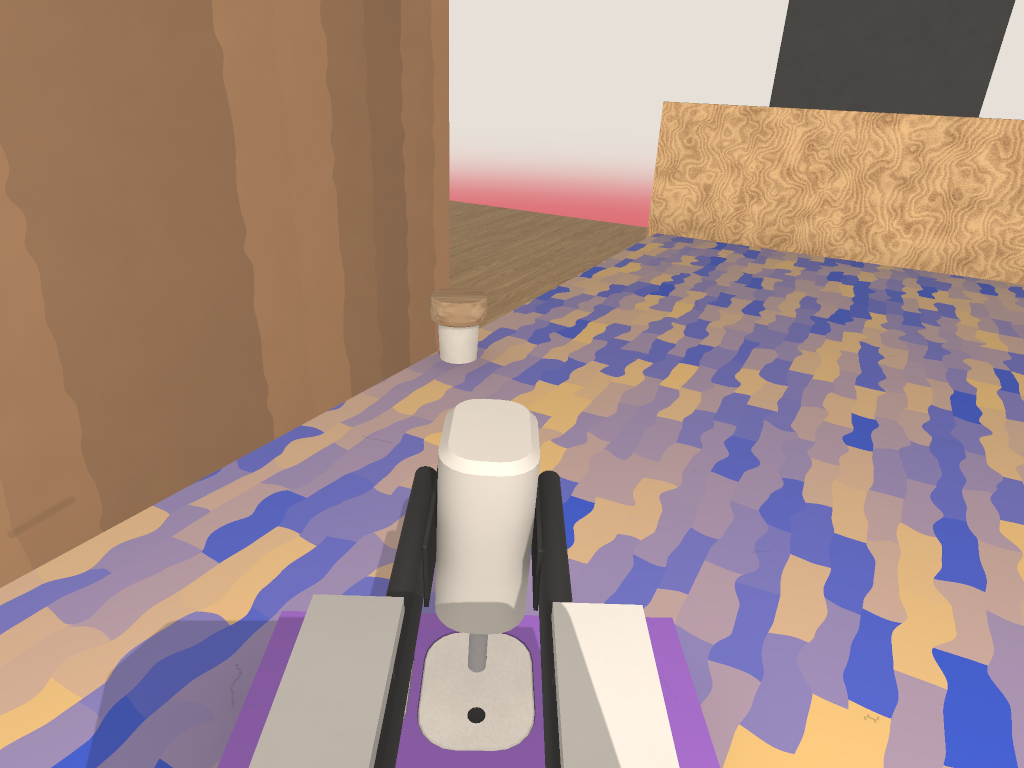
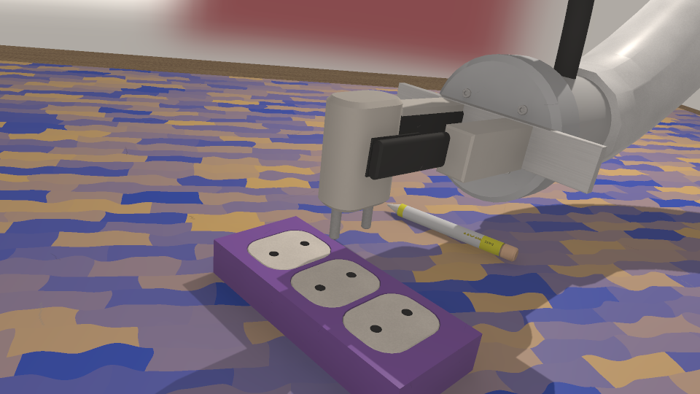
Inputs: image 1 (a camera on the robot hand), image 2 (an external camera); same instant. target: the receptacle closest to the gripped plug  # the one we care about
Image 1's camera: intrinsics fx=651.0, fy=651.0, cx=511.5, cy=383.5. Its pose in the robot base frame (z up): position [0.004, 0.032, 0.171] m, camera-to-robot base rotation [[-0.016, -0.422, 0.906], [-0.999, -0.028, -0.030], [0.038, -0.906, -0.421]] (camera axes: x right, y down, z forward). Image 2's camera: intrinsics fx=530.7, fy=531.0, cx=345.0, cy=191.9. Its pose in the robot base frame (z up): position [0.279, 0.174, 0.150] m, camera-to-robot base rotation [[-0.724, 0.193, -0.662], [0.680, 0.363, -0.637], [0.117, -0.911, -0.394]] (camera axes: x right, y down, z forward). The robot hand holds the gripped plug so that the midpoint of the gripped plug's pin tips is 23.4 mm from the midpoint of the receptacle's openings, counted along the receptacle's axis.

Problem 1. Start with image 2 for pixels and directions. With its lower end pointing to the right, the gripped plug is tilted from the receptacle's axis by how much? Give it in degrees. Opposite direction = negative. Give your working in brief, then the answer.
Lower end at (350, 232)
50 mm back along its center line: (362, 121)
If it were straight, that would be at (365, 122)
The difference has a component of 2.5 px to the left
At about 2.49 px/mm, that's 2.5 / 2.49 = 1.0 mm
Its tail end leans asin(1.0 / 50) = 1° that way, so its lower end points to the right
=> 1

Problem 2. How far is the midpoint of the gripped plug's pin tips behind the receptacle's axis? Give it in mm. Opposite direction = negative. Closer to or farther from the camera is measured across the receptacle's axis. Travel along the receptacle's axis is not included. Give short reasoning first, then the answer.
Image 2: lower end at (350, 232), receptacle at (336, 281)
Image 1: lower end at (478, 636), receptacle at (477, 684)
Let g be the gap along the axis, d the offset away from image 2's camera, and s the offset to the right in image 2
s ≈ 3.4 mm
In image 2 it looks 21.6 mm out along the axis: 0.84 g + 0.54 d = 21.6
In image 1 it looks 11.3 mm out along the axis: 0.65 g - 0.56 d - 0.51 s = 11.3
Solving: g = 23.3 mm, d = 3.8 mm
=> 3.8

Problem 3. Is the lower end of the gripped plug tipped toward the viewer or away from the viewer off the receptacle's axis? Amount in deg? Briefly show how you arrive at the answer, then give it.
Lower end at (350, 232)
50 mm back along its center line: (362, 121)
If it were straight, that would be at (365, 122)
The difference has a component of 0.6 px away from the viewer
At about 0.67 px/mm, that's 0.6 / 0.67 = 0.9 mm
Its tail end leans asin(0.9 / 50) = 1° that way, so its lower end points toward the viewer
=> Toward, 1 degree

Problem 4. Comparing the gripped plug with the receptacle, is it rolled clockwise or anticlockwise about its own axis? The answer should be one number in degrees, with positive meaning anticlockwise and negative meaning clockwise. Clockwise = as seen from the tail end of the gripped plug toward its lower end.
-1

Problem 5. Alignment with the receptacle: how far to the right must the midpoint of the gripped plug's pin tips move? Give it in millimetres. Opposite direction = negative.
-3.4

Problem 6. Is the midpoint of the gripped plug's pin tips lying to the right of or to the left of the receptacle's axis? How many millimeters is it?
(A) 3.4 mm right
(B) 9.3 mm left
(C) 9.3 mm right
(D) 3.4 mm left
A
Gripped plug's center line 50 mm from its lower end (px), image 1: (488, 469)
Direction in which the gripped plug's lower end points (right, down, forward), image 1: [-0.07, 0.91, 0.42]
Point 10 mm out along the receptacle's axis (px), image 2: (338, 262)
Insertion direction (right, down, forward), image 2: [-0.12, 0.91, 0.39]
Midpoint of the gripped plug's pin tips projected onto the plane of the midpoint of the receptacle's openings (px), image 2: (344, 277)
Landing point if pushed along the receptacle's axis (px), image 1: (477, 700)
